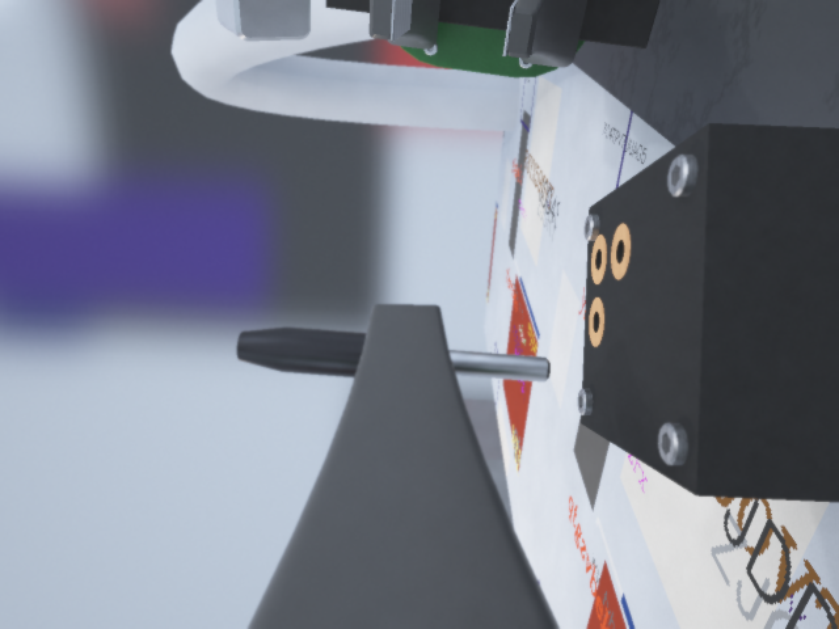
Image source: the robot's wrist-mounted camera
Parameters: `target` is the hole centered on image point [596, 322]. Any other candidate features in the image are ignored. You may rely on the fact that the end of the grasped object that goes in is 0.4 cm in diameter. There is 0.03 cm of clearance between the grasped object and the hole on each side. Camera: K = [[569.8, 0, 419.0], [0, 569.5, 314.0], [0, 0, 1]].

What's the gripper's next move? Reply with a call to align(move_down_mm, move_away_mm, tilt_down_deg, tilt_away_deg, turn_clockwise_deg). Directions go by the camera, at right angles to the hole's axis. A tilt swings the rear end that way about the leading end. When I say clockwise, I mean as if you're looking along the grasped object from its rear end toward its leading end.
align(-9.0, 27.4, 2, 0, 0)
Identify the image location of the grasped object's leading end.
(548, 369)
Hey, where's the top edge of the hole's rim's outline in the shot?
(596, 311)
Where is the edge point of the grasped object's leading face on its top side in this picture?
(549, 361)
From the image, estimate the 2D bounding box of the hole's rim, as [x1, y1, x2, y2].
[593, 311, 599, 332]
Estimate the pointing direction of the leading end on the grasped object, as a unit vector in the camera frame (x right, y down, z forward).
[1.00, 0.08, -0.01]
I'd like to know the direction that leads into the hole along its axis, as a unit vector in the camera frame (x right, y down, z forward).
[1.00, 0.04, -0.01]
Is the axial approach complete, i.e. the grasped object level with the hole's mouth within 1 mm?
no
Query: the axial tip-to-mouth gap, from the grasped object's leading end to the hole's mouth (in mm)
16
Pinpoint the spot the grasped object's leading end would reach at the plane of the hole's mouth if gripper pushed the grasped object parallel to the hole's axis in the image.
(647, 374)
